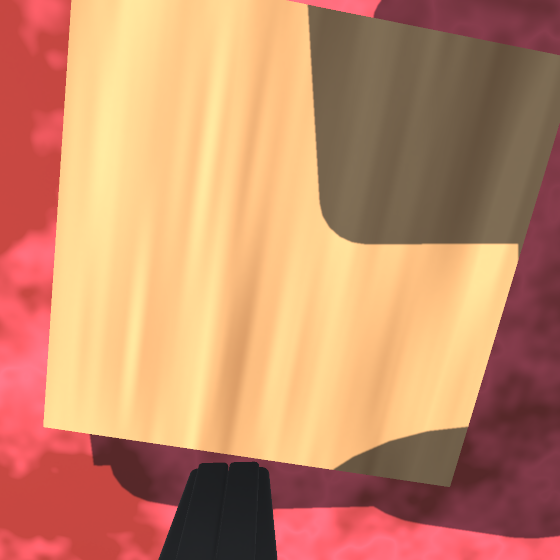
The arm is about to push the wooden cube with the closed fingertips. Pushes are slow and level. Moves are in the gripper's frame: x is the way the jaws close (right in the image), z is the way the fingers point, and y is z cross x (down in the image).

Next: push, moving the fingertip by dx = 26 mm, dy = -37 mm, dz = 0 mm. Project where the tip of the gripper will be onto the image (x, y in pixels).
[363, 342]

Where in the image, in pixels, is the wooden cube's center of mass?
[283, 227]

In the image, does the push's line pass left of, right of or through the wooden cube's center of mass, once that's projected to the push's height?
Right of it

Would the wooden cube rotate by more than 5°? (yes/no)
yes
